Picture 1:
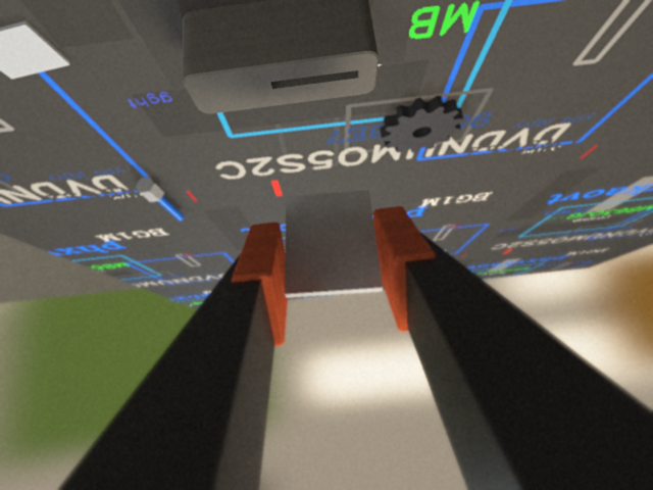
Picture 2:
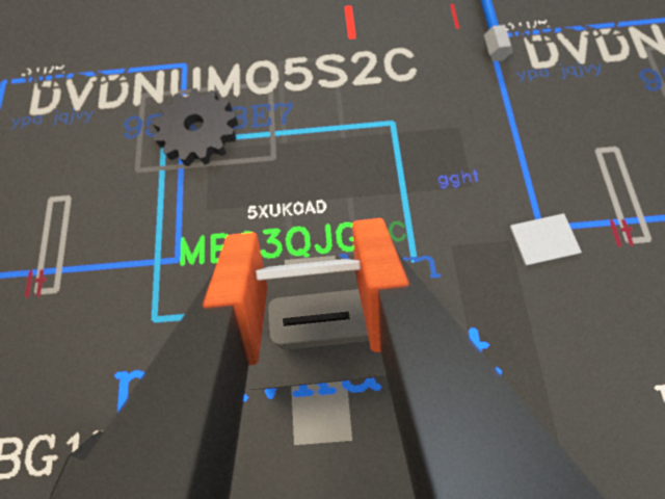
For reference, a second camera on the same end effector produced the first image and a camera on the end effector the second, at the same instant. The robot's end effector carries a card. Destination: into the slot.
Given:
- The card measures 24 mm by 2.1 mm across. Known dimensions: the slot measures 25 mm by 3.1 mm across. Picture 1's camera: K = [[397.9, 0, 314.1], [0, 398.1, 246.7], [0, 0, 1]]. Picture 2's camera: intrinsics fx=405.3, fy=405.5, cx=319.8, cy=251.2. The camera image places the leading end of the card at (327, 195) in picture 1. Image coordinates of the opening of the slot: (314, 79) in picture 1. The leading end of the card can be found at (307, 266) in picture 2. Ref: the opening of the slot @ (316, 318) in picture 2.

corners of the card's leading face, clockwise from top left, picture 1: (286, 196), (369, 189), (368, 194), (287, 200)
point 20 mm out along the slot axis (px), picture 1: (322, 141)
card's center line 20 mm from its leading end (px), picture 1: (331, 252)
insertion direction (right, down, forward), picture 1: [-0.10, -0.95, 0.28]
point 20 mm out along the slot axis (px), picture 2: (313, 309)
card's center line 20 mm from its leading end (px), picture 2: (308, 268)
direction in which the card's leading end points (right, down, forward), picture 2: [-0.04, 0.01, 1.00]
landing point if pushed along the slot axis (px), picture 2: (313, 289)
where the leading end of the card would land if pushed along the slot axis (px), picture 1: (317, 104)

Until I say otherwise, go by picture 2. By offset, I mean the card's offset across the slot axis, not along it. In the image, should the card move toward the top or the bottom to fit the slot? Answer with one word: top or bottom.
bottom

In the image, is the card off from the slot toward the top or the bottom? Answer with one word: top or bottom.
top

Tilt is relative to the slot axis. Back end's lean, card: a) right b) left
a

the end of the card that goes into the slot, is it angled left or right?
left

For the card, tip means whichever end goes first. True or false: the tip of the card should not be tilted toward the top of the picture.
True

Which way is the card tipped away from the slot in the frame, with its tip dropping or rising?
rising
